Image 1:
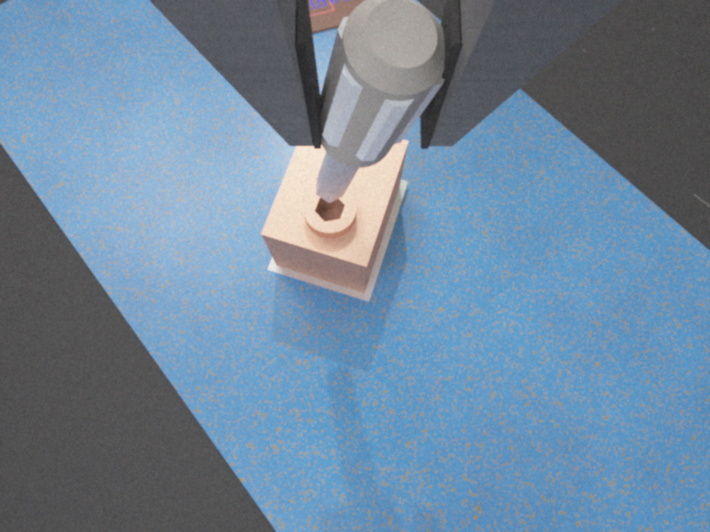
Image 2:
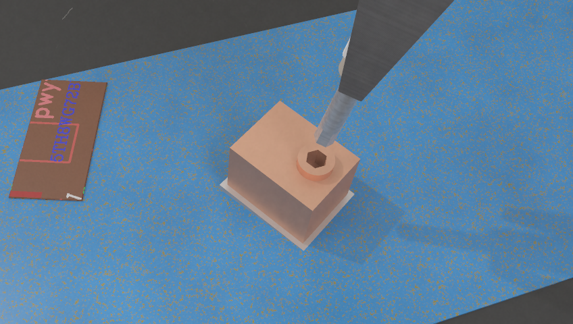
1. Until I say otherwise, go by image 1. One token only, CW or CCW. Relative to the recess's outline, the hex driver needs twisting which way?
CW
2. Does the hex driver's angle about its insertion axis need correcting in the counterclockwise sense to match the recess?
No.
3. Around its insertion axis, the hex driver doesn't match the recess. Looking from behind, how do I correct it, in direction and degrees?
Clockwise by 18°
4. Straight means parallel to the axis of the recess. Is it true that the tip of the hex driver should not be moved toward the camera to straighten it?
No
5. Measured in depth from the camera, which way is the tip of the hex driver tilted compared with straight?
Away from the camera
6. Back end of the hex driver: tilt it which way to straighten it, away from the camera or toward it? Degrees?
Away from the camera, 9°
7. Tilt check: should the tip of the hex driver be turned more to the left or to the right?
right
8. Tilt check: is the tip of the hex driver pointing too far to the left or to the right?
left
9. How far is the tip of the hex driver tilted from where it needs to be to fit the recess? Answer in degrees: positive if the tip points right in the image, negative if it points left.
-10°
